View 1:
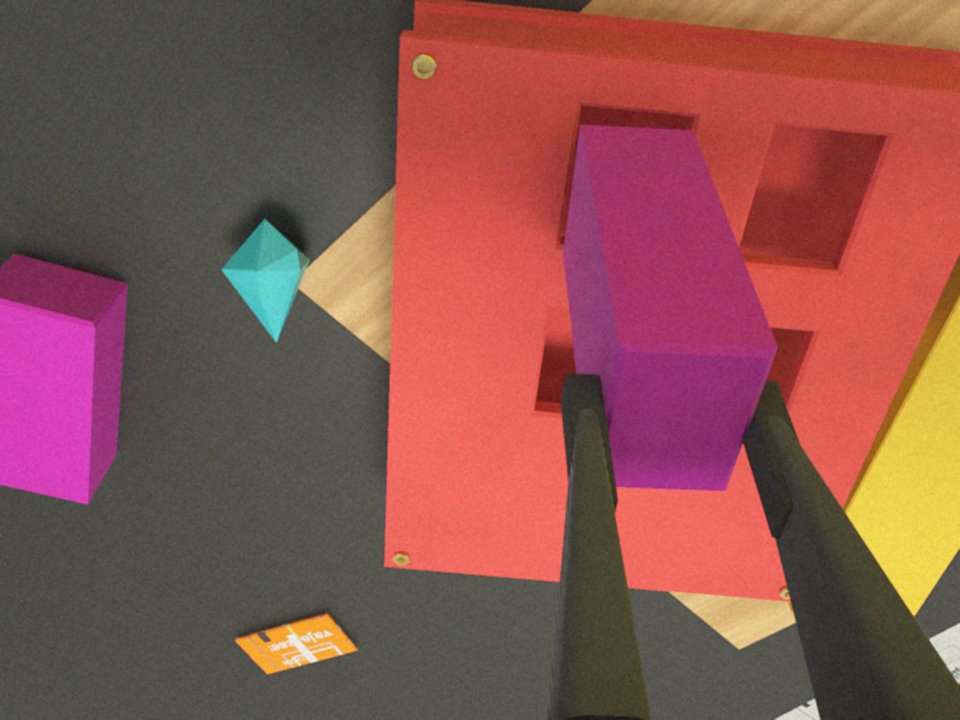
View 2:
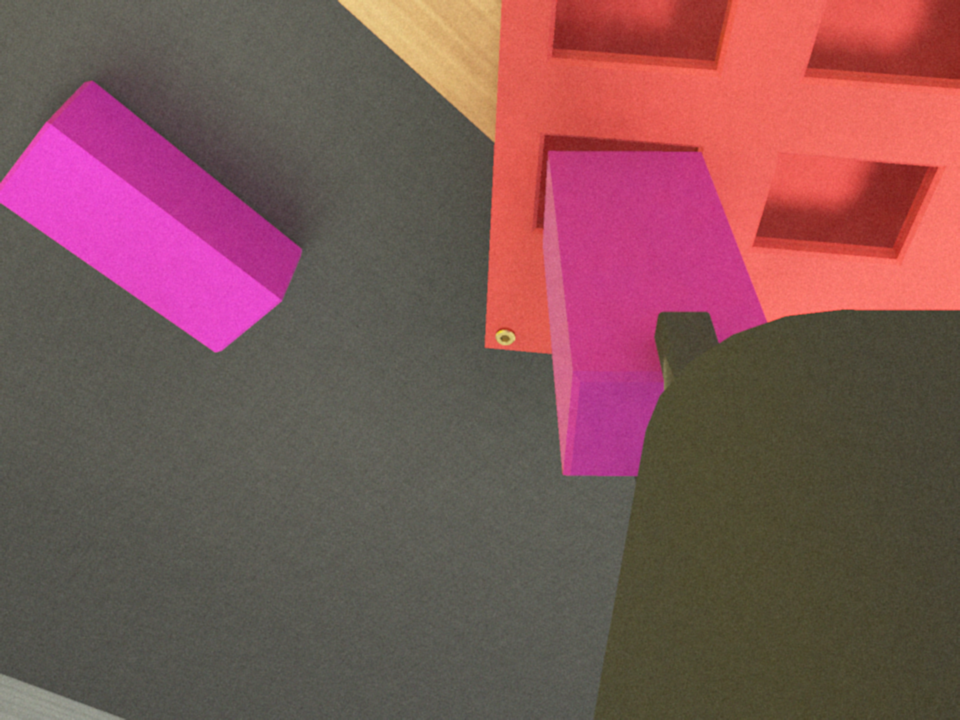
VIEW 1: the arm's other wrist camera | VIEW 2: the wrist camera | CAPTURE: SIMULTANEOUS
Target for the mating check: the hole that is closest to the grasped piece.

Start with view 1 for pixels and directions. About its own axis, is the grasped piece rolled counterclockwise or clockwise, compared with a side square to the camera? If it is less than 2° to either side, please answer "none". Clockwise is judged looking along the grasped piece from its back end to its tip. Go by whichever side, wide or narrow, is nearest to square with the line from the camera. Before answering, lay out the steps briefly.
Across its tip, its midline runs from x=575, y=191 to x=671, y=195
Square to the camera, that would run from x=576, y=205 to x=672, y=180
So it's rolled about 20° clockwise
Answer: clockwise
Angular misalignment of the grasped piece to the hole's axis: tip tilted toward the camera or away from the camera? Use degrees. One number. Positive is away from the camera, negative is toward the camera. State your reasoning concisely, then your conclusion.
If it were straight, the grasped piece would be seen about 25° from end-on
It's seen about 31° from end-on
Its back end leans 31 - 25 = 6° away from the camera, so its tip points toward the camera
Answer: -6
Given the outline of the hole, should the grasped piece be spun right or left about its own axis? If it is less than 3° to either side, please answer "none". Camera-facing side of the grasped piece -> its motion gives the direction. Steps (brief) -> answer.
Across its tip, its midline runs from x=575, y=191 to x=671, y=195
Matched to the hole, that would run from x=576, y=189 to x=671, y=197
So it's rolled about 2° left
Answer: none
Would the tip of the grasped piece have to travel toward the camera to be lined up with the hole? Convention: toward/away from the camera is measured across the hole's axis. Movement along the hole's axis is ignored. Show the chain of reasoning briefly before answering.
View 1: tip at x=623, y=193, hole at x=624, y=185
View 2: tip at x=618, y=197, hole at x=613, y=191
Let g be the gap along the axis, d the offset away from view 1's camera, and s the offset to the right in view 1
s ≈ -0.5 mm
In view 1 it looks 1.8 mm out along the axis: 0.42 g + 0.91 d = 1.8
In view 2 it looks 1.4 mm out along the axis: 0.53 g - 0.2 d - 0.82 s = 1.4
Solving: g = 2.2 mm, d = 1.0 mm
Answer: yes
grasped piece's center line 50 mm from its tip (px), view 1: x=654, y=327
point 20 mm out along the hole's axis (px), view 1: x=632, y=223
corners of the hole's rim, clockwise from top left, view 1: x=581, y=107, x=695, y=118, x=663, y=256, x=559, y=246
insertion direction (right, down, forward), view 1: [0.04, -0.58, 0.81]
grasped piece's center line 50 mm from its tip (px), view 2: x=647, y=332
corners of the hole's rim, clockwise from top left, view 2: x=544, y=136, x=699, y=149, x=677, y=242, x=535, y=230
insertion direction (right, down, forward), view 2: [0.10, -0.69, 0.72]
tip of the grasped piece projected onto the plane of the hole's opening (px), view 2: x=618, y=192
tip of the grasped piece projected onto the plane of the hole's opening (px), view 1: x=623, y=189
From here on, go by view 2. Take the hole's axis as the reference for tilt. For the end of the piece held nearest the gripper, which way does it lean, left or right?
right
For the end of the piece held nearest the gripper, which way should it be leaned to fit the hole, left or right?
left
